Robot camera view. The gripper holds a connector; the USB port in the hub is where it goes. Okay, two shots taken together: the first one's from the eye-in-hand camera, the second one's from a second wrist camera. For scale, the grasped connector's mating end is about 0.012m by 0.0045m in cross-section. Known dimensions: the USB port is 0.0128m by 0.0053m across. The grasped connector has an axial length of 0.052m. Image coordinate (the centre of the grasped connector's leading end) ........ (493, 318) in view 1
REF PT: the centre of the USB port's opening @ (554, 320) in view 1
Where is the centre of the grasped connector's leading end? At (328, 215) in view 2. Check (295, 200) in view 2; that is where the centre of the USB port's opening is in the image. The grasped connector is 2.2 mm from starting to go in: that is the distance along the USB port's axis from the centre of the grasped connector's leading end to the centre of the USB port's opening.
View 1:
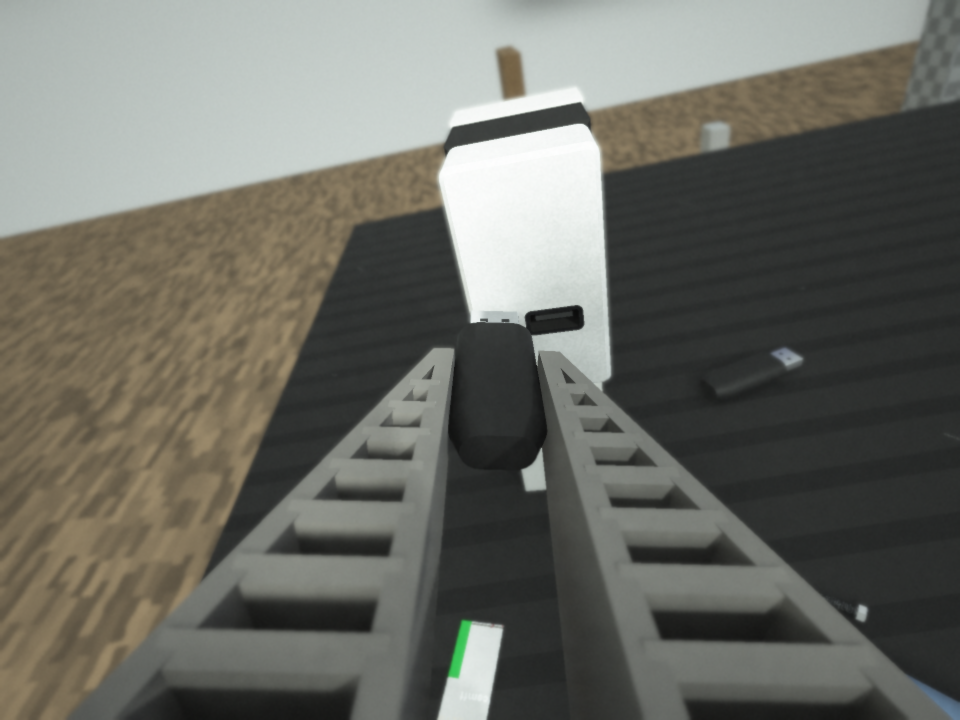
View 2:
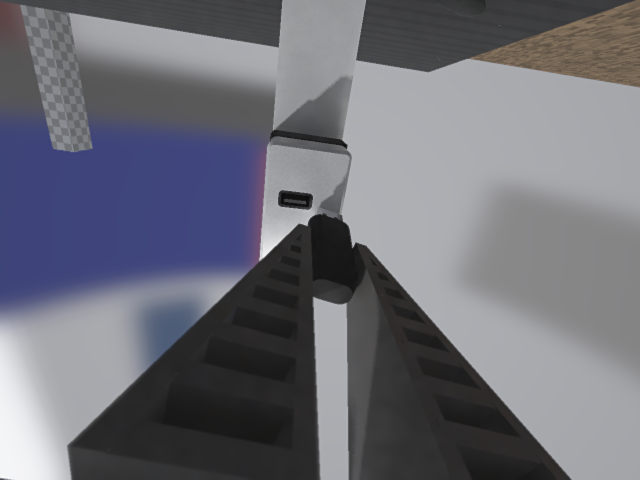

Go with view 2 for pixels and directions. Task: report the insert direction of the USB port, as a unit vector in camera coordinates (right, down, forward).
[-0.07, -0.43, 0.90]
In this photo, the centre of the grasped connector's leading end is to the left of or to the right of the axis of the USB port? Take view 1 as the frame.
left
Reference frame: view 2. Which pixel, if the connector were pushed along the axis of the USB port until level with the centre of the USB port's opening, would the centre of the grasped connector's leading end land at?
(327, 213)
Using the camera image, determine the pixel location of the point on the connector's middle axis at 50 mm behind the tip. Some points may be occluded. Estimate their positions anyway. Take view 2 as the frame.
(330, 287)
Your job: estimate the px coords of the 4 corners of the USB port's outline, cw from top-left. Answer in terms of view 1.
(528, 315), (578, 308), (580, 325), (531, 332)
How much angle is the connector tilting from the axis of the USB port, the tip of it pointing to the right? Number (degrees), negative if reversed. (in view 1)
-3
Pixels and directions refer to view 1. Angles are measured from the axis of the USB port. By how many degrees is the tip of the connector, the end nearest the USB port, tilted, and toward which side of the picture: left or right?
3° to the left
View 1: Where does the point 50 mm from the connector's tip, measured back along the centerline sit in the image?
(497, 444)
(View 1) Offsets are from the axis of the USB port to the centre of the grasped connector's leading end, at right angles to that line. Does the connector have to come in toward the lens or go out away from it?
out
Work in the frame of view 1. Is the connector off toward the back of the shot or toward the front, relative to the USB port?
Toward the front
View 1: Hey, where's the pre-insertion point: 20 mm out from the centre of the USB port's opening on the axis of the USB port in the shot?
(559, 366)
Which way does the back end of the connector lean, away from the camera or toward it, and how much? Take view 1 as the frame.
Toward the camera, 6 degrees.
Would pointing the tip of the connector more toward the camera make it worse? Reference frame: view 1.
No
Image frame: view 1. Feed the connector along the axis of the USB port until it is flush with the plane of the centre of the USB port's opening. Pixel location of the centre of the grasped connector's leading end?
(494, 314)
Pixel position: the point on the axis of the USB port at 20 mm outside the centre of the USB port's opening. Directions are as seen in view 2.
(294, 216)
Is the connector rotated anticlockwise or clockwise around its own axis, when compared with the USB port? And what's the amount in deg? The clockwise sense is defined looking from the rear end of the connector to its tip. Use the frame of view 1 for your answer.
clockwise, 12°
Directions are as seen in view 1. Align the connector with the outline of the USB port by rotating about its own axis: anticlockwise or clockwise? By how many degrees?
anticlockwise, 12°
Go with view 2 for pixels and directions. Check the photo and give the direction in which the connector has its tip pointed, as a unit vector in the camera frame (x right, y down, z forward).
[0.01, -0.50, 0.86]
